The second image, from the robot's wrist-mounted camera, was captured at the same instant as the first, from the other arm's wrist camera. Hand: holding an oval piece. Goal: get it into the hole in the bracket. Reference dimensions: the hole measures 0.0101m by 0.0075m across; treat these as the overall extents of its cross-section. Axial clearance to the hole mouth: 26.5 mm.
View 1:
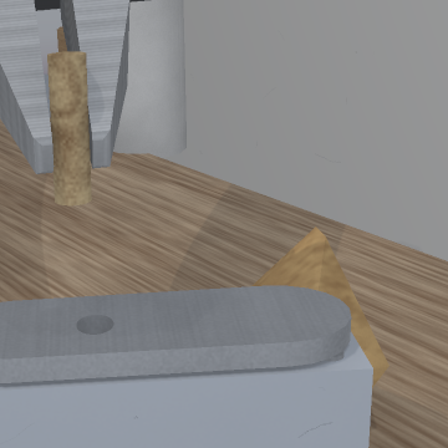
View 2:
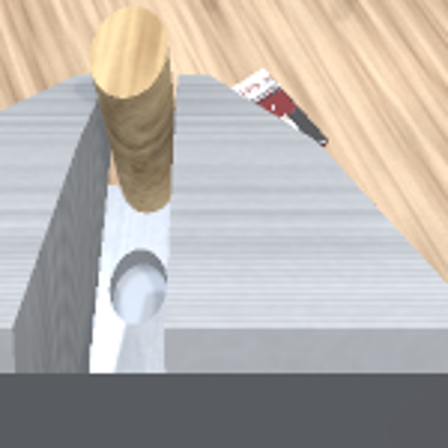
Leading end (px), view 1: (73, 199)
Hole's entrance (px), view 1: (95, 324)
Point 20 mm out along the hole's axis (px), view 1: (89, 228)
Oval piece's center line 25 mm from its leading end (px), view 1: (67, 61)
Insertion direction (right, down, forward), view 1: [0.06, 0.91, 0.42]
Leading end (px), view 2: (150, 172)
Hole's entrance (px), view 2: (138, 285)
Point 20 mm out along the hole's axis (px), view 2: (128, 218)
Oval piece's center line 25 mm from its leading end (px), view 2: (129, 57)
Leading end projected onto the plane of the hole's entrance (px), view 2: (160, 267)
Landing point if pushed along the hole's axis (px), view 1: (82, 330)
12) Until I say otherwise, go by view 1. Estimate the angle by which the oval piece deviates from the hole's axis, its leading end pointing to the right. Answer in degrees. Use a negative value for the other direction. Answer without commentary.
-1
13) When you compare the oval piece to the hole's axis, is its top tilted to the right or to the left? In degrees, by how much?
Right, 1 degree
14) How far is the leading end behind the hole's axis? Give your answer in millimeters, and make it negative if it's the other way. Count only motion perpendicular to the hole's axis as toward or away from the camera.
-2.6
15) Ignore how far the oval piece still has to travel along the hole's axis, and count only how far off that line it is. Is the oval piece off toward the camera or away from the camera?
toward the camera
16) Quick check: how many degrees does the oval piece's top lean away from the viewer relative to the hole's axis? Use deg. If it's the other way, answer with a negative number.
+4
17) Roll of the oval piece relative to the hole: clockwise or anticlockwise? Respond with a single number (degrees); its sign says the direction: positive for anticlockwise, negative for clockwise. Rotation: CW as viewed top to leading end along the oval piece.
-2
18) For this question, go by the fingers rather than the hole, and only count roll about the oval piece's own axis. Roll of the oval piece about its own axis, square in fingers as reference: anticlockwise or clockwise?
Clockwise
